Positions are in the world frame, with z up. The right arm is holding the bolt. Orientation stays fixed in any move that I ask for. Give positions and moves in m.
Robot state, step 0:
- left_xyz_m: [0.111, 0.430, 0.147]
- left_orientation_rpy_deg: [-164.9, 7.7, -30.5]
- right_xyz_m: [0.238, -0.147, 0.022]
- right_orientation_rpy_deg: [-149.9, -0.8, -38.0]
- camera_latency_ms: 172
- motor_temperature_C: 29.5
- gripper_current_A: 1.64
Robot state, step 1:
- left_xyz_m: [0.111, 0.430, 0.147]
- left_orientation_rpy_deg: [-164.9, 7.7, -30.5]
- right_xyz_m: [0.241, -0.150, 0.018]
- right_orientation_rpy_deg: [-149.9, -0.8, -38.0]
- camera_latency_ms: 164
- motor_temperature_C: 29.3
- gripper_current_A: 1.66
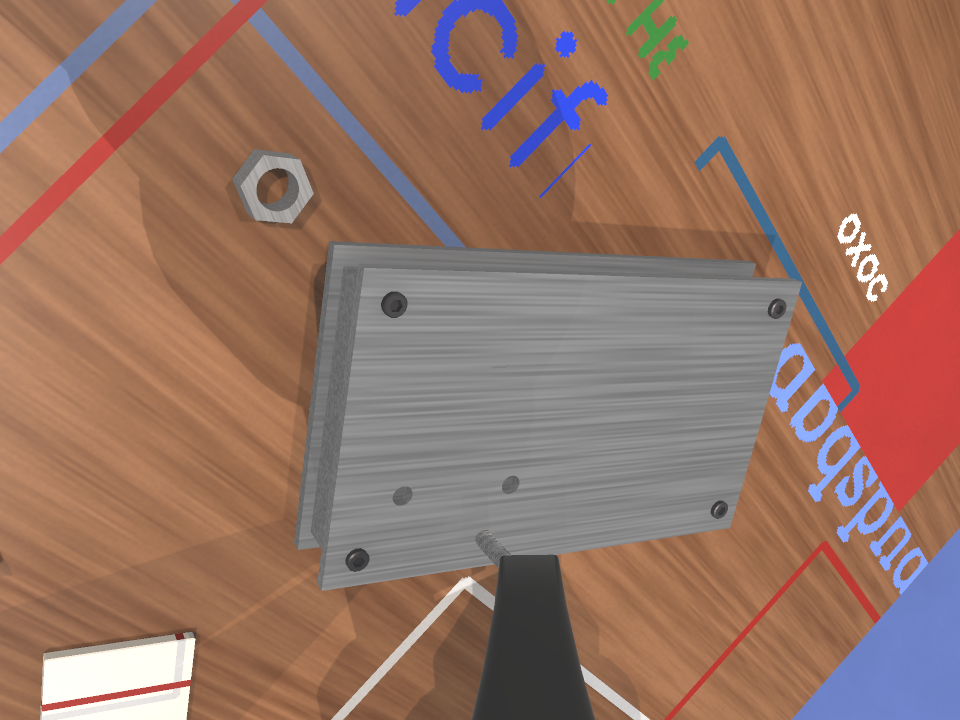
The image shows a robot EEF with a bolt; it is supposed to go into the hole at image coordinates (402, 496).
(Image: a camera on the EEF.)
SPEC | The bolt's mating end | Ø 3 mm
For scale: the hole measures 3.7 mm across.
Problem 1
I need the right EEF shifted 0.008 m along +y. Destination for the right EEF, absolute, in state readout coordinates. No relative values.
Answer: [0.241, -0.142, 0.018]
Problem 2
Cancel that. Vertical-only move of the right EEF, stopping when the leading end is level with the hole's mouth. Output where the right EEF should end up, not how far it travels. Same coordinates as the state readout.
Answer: [0.241, -0.150, 0.006]
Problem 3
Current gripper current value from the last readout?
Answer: 1.66 A
